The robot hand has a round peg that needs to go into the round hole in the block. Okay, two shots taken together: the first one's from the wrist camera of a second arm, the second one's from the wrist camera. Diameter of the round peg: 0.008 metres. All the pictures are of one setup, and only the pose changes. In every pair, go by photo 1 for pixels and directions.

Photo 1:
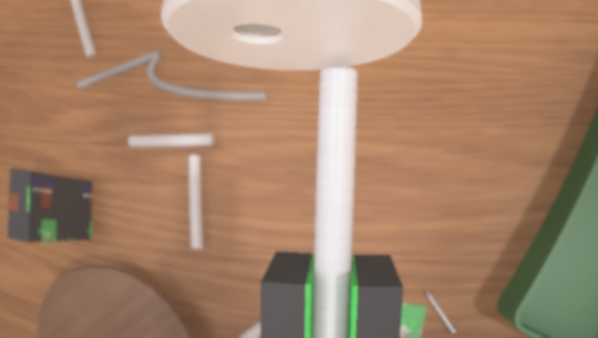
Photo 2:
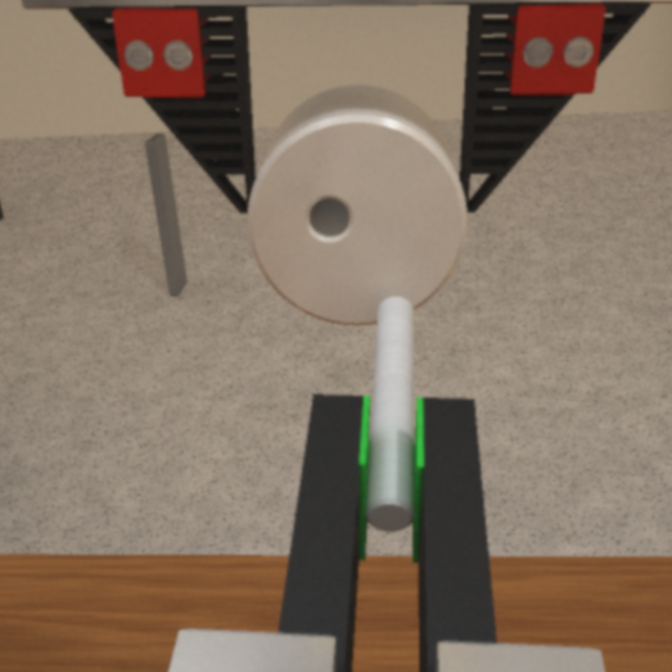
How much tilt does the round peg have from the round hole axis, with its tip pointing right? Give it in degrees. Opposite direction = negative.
+2

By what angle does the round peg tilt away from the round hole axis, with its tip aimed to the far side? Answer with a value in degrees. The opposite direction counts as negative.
-9

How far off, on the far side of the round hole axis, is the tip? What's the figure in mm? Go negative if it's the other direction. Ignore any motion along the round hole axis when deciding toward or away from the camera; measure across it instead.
+19.6

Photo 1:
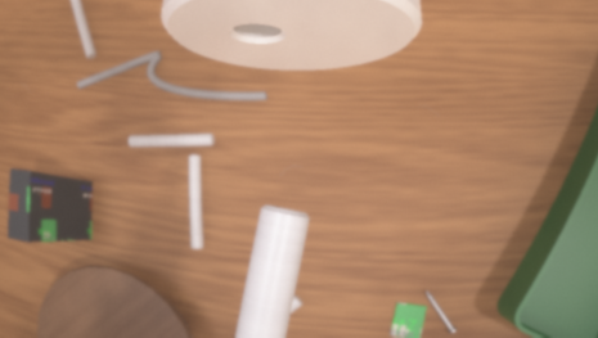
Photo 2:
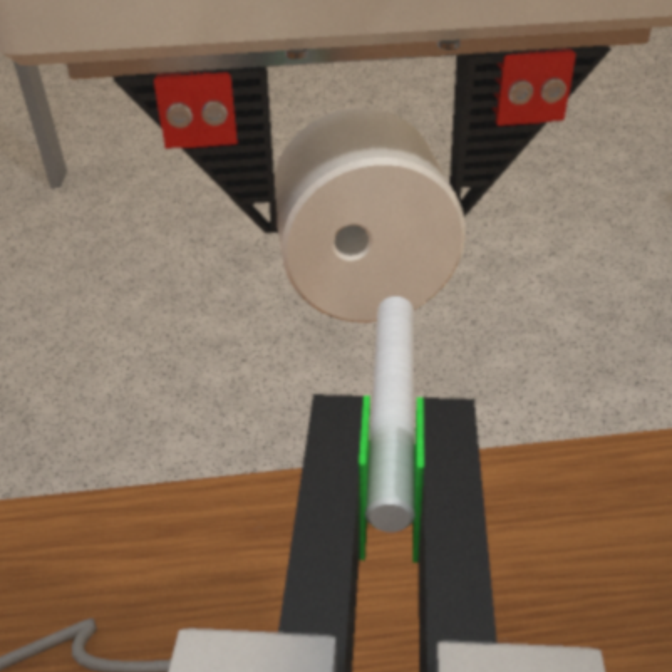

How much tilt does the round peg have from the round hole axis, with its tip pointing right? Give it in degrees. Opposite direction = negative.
+12

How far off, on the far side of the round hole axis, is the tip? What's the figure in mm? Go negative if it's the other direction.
0.0

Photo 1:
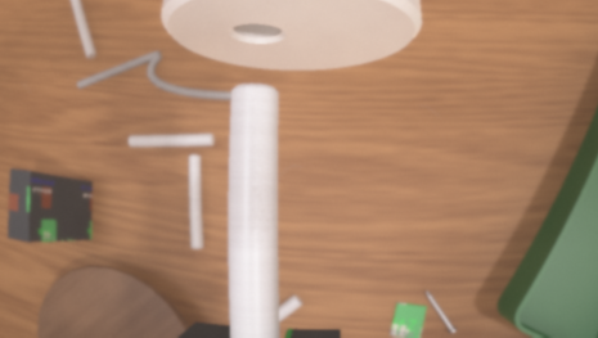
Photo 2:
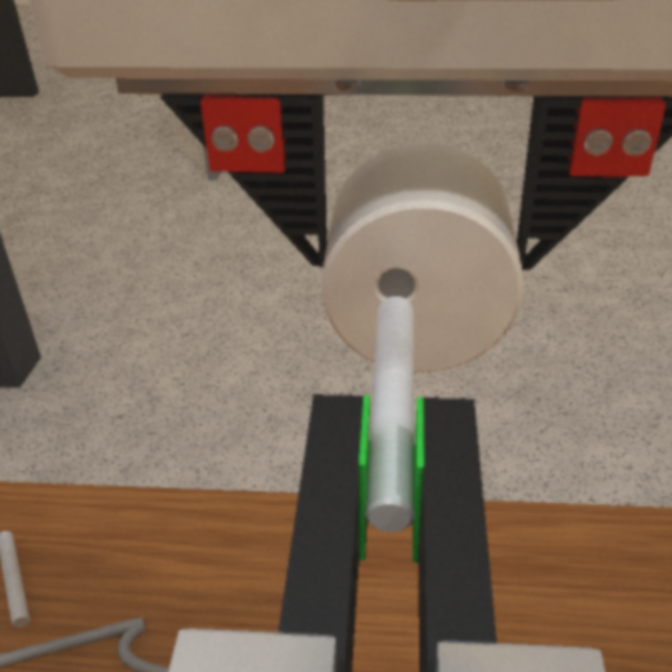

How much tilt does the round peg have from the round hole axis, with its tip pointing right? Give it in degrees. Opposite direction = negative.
0

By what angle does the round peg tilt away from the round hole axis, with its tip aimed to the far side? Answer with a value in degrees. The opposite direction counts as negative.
0

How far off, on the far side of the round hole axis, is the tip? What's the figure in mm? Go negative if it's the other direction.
0.0

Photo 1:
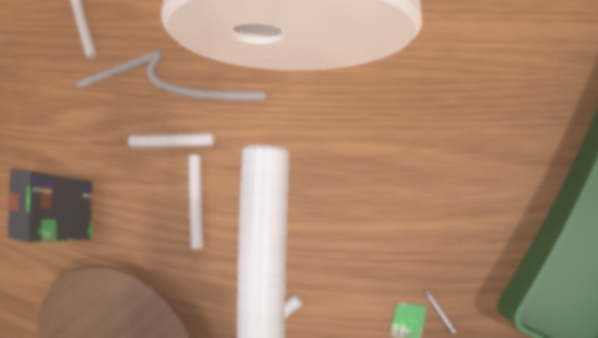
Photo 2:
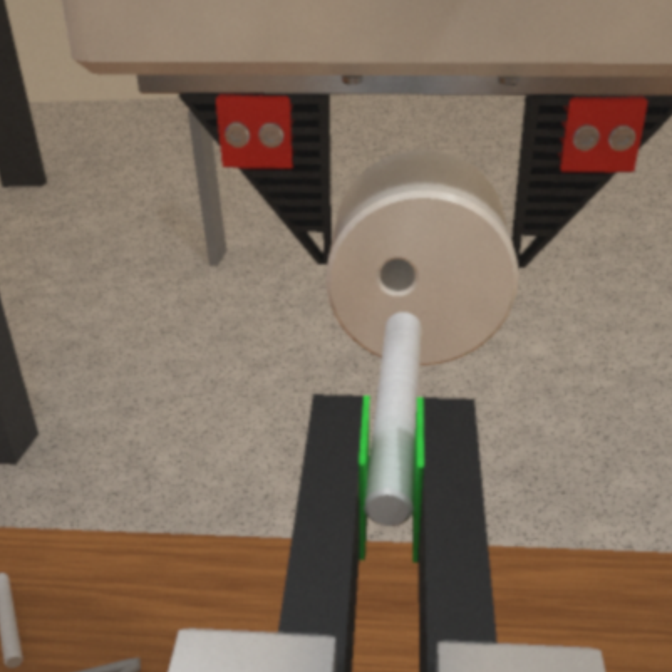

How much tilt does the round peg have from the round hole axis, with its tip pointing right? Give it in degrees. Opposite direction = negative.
+2

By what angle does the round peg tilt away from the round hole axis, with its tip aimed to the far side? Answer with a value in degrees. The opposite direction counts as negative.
-1

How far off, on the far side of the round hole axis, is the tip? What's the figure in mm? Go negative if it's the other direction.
+2.9

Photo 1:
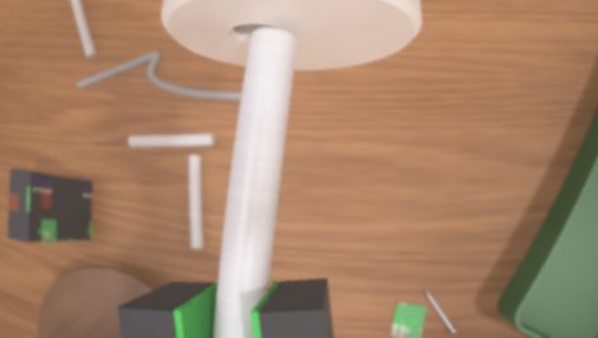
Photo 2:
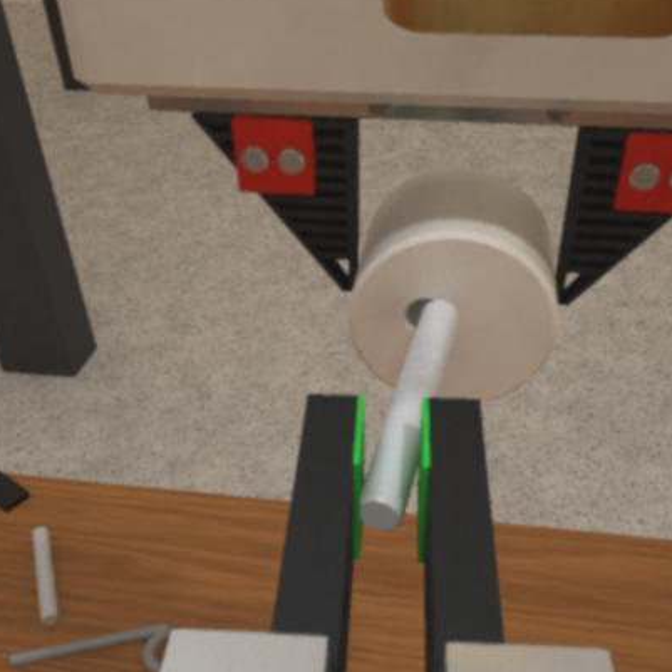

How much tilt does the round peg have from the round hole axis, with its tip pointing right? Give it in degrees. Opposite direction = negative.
+6

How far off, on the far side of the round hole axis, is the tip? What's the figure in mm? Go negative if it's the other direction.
-2.1

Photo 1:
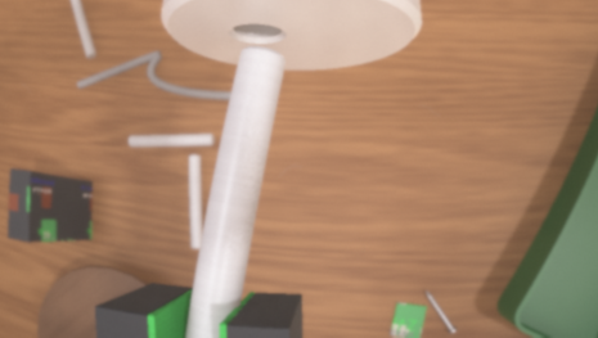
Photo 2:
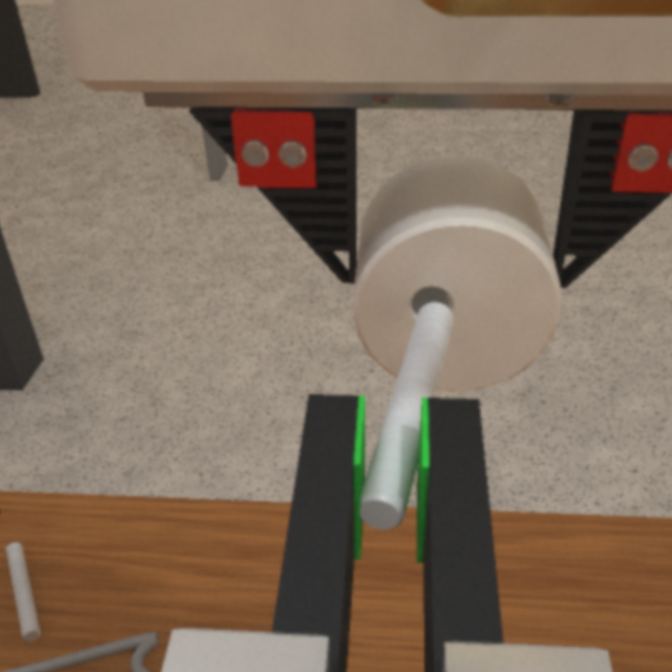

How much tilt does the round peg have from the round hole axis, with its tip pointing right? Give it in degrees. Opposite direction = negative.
+10

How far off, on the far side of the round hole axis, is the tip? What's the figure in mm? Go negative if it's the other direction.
+0.5
